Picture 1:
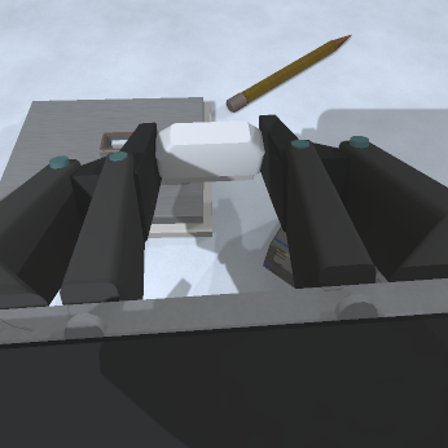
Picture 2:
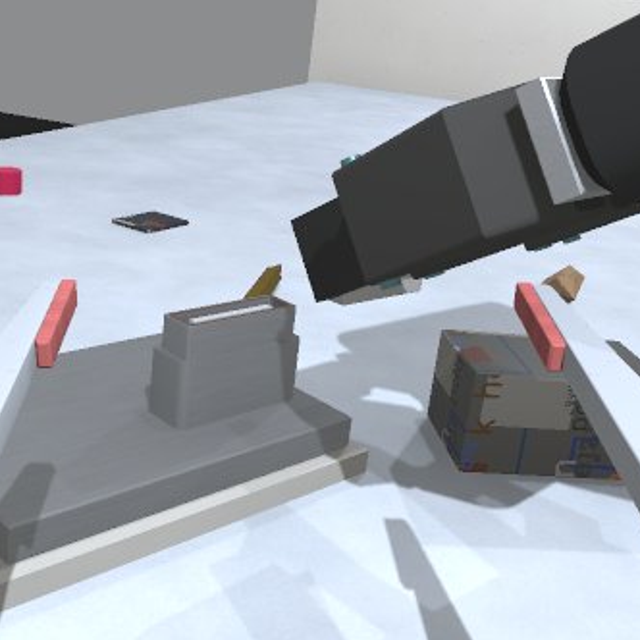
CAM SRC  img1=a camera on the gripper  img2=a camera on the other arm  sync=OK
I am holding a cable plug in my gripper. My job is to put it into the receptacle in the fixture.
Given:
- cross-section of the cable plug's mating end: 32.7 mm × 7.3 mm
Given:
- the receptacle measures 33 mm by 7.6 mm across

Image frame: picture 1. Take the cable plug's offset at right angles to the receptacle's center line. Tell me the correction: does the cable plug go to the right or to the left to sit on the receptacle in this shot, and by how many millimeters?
To the left, 24.0 millimeters
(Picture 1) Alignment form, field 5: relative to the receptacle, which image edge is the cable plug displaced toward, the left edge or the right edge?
Right edge
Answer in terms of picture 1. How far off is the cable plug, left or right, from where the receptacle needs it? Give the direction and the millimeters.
24.0 mm right
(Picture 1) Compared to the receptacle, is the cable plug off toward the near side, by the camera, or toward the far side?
Toward the near side, 27.1 mm.
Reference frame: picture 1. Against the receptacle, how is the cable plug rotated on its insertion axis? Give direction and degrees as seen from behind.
Anticlockwise 2.8°
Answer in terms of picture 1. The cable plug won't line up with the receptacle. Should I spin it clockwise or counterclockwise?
Spin it 2.8° clockwise.
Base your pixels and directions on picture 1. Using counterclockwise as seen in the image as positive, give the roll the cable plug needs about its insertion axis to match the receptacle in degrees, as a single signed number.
-2.8
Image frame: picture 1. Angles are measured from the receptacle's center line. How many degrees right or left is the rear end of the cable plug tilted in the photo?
2.1° right.
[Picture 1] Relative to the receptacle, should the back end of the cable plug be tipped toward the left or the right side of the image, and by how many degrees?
Toward the left side, 2.1 degrees
